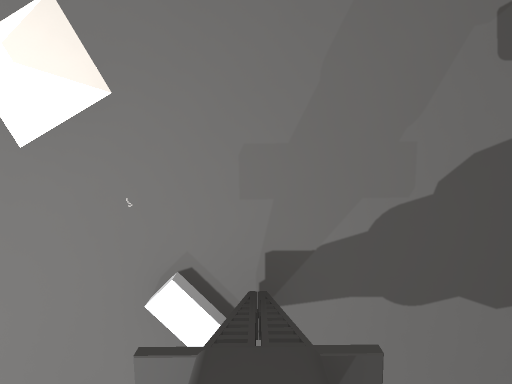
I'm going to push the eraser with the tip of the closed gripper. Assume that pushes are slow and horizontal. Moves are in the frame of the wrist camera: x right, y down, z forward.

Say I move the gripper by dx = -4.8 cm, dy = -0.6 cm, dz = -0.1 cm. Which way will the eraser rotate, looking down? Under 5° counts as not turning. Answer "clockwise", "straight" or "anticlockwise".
anticlockwise
